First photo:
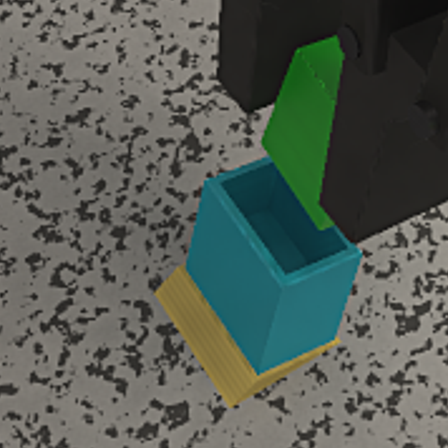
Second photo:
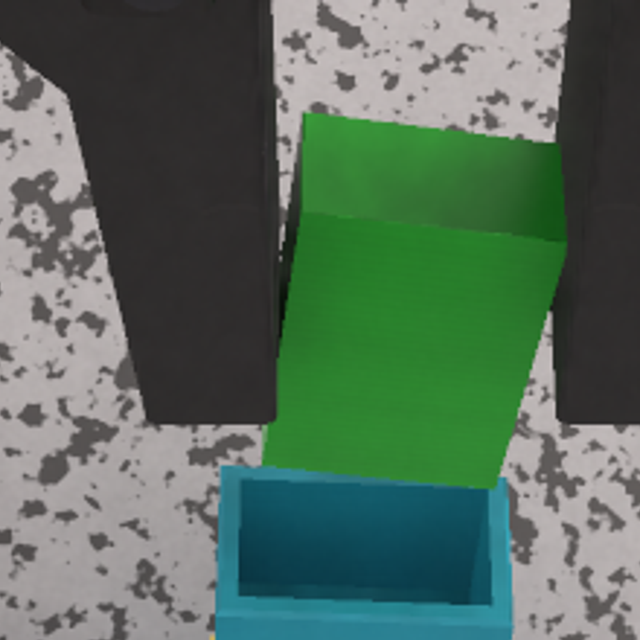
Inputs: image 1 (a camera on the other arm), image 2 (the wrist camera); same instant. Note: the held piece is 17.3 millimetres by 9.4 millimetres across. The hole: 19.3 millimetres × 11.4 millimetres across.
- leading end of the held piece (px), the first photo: (314, 176)
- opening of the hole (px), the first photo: (283, 215)
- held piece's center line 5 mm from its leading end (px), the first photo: (323, 157)
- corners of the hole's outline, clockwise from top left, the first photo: (219, 182), (280, 158), (348, 248), (285, 275)
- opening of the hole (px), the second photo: (365, 541)
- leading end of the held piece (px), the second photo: (378, 431)
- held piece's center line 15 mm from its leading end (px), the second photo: (413, 270)
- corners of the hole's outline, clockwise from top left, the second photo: (240, 478), (488, 488), (492, 605), (237, 596)
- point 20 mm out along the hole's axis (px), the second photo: (385, 347)
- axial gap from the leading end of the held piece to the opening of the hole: 7.8 mm
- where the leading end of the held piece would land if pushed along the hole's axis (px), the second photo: (371, 503)
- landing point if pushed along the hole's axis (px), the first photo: (305, 209)
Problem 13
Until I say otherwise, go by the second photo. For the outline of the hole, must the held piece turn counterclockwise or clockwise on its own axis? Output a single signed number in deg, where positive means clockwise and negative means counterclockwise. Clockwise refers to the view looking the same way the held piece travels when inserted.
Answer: 0.0
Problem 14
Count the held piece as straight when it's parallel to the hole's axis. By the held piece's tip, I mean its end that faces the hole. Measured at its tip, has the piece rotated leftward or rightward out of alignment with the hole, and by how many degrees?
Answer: Leftward, 4.8°
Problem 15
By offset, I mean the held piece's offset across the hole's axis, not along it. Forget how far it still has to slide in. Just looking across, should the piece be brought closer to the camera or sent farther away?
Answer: closer
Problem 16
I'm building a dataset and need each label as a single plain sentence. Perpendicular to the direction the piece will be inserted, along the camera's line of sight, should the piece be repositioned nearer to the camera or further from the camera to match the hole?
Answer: It should be repositioned nearer to the camera.
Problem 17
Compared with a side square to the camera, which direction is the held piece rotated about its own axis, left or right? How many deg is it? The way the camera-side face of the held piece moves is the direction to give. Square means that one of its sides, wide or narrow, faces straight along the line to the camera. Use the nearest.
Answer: right, 9.9°
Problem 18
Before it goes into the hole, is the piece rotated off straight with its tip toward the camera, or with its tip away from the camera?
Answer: It's rotated with its tip toward the camera.
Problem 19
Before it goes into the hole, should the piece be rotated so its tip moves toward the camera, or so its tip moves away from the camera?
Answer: It should be rotated so its tip moves away from the camera.
